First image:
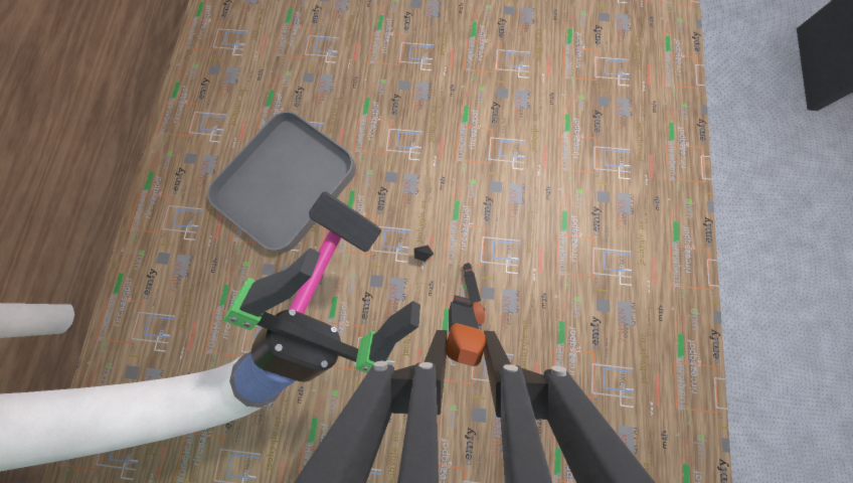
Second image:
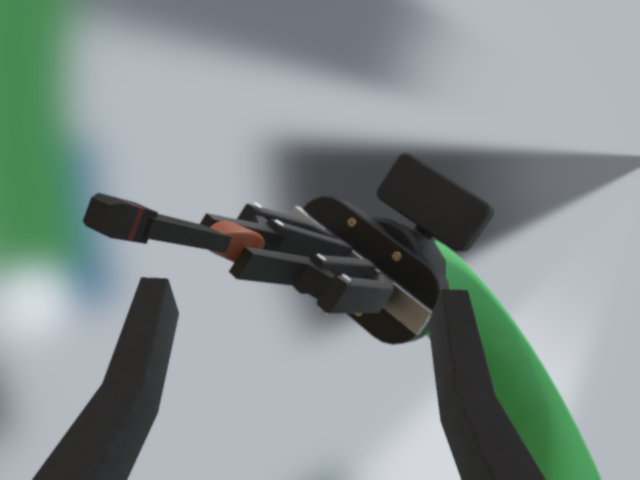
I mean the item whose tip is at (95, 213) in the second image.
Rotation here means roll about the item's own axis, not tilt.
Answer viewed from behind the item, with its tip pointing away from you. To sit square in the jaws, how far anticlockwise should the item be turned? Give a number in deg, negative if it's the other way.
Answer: 15
